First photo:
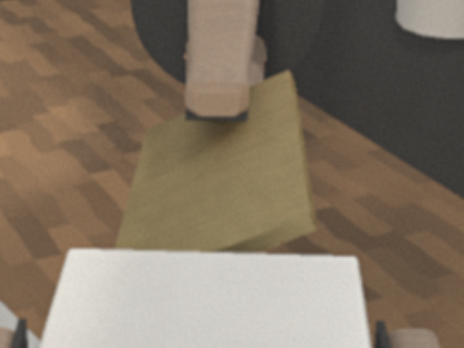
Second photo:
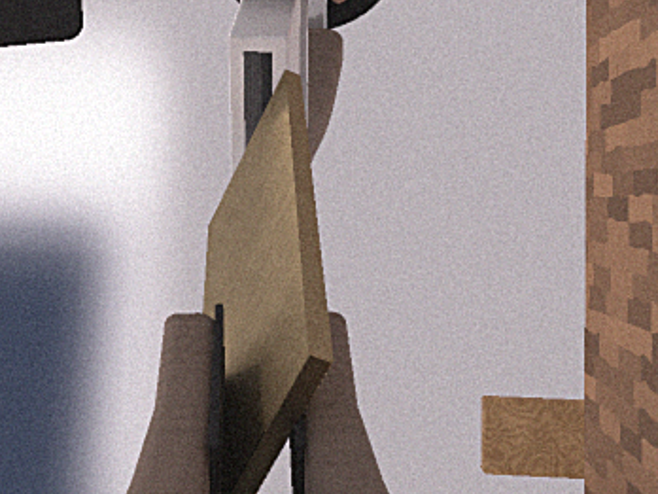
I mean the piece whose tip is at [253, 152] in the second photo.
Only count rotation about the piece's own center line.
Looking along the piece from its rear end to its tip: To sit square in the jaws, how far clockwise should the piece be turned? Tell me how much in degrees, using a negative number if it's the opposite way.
-24

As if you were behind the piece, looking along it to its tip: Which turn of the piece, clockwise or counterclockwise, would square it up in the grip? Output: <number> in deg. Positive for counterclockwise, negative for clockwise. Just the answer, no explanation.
+24

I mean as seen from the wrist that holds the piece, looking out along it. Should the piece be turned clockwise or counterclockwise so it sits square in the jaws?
counterclockwise

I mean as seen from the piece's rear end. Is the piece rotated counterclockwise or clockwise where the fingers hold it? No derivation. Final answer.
clockwise
